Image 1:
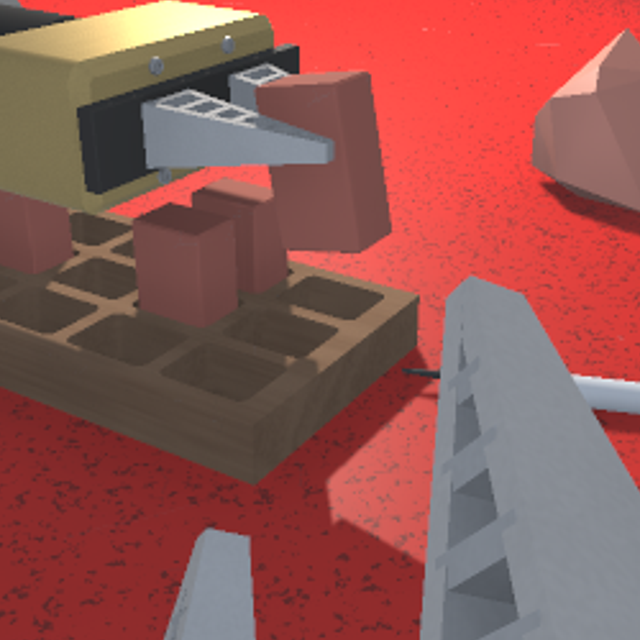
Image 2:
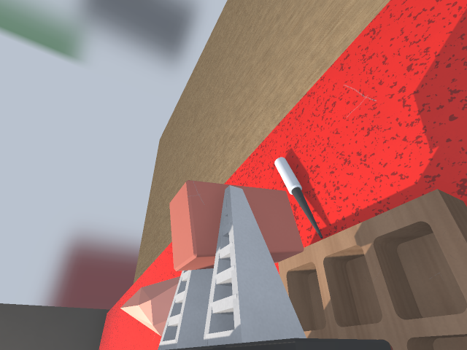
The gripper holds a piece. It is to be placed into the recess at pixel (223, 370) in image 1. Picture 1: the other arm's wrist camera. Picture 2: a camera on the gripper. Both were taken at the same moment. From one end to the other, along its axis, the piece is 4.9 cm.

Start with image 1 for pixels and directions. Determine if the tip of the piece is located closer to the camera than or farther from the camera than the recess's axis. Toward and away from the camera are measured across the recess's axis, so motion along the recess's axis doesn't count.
Farther

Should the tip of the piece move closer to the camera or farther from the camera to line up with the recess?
Closer

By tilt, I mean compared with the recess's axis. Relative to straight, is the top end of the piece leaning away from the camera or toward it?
It leans 7 degrees away from the camera.

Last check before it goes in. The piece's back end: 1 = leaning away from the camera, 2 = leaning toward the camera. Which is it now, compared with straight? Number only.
1

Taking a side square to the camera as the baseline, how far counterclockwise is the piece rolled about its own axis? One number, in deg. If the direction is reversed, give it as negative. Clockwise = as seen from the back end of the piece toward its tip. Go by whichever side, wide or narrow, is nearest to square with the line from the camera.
-35

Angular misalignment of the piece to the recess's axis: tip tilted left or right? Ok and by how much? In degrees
Right, 9°

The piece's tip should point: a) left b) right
a

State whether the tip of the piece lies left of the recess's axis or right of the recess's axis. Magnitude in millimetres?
Right, 36 mm

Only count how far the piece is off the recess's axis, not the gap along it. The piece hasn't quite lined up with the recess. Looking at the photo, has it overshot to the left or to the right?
It has overshot to the right.

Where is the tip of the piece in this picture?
(338, 241)

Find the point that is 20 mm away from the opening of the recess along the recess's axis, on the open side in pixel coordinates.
(220, 312)

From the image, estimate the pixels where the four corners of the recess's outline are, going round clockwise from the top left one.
(154, 373), (206, 340), (291, 367), (242, 403)

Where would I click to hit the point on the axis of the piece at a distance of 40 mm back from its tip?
(316, 110)

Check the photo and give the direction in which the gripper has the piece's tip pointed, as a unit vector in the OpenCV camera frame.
[0.14, 0.92, 0.38]

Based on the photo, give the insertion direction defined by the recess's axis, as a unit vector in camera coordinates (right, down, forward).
[-0.03, 0.88, 0.47]

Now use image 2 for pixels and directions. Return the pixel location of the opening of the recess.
(412, 269)

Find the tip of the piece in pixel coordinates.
(281, 226)

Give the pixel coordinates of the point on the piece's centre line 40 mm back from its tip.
(202, 225)

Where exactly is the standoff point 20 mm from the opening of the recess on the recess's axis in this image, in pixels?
(380, 262)

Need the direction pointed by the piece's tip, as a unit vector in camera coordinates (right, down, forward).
[0.85, 0.11, 0.52]

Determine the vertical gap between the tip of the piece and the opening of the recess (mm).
37 mm

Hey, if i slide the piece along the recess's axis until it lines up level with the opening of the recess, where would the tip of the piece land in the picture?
(337, 240)

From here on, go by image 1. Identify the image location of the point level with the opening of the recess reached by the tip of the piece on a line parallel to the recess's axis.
(337, 348)
